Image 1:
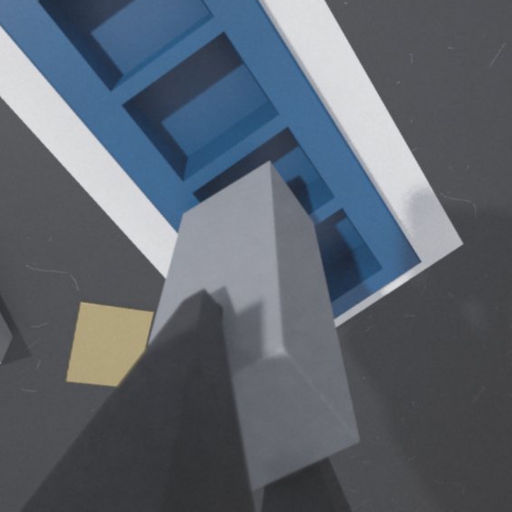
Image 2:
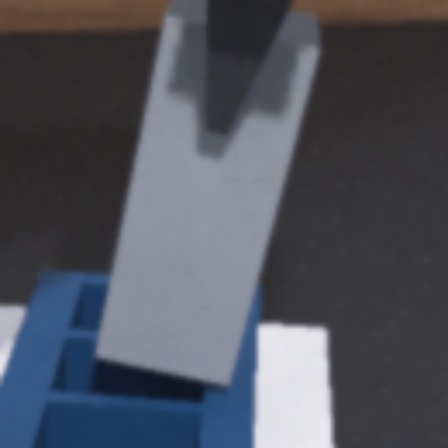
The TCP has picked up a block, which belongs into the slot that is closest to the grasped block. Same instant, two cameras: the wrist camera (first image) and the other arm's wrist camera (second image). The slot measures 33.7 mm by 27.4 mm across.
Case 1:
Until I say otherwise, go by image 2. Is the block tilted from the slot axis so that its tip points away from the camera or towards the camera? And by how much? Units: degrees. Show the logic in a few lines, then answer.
If it were straight, the block would be seen about 64° from end-on
It's seen about 62° from end-on
Its tail end leans 64 - 62 = 2° towards the camera, so its tip points away from the camera
Final answer: 2 deg away
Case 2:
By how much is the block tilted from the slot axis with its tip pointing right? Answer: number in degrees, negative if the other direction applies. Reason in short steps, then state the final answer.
Tip at (165,346)
50 mm back along its center line: (215,137)
If it were straight, that would be at (178,129)
The difference has a component of 37.4 px right
At about 4.88 px/mm, that's 37.4 / 4.88 = 7.7 mm
Its tail end leans asin(7.7 / 50) = 9° that way, so its tip points left
Final answer: -9
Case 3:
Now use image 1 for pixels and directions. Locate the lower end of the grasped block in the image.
(248,218)
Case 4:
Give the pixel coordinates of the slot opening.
(265,195)
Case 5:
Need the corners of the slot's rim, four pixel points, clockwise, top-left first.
(192,193), (287,126), (335,197), (244,258)
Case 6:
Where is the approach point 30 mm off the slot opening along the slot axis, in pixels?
(285,240)
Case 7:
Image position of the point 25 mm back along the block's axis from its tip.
(247,265)
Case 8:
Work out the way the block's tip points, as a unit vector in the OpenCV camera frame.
[-0.01, -0.41, 0.91]
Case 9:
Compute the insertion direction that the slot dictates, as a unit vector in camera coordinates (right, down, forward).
[-0.16, -0.36, 0.92]
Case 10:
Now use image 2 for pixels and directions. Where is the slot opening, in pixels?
(131,368)
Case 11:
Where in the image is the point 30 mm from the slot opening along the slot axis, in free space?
(137,245)
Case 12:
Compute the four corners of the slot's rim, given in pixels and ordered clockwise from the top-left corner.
(65,336), (209,347), (203,403), (49,391)
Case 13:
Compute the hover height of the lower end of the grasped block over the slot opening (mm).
5.9
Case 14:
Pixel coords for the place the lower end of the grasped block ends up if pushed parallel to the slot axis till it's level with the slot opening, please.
(164,370)
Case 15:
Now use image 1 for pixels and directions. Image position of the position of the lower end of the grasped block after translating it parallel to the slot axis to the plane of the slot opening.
(246,209)
